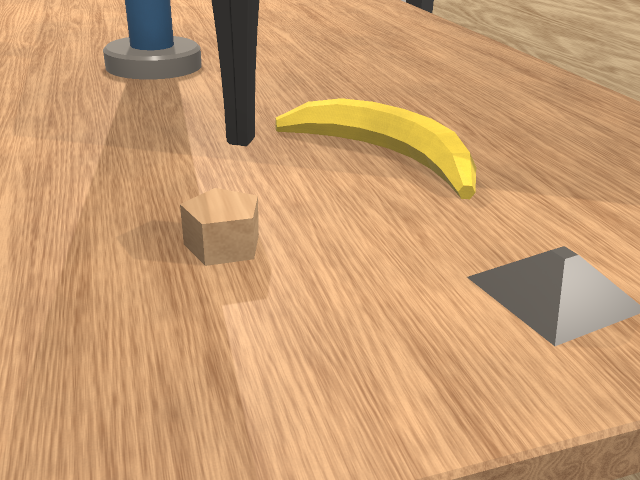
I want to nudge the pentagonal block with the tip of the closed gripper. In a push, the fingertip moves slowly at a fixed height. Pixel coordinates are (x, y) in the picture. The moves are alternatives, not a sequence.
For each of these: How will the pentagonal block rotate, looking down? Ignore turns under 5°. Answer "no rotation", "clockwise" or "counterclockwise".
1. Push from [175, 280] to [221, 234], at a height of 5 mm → no rotation
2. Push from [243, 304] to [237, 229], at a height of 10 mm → counterclockwise
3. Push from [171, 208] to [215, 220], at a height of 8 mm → clockwise
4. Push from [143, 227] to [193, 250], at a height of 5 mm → counterclockwise
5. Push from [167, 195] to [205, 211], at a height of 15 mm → no rotation
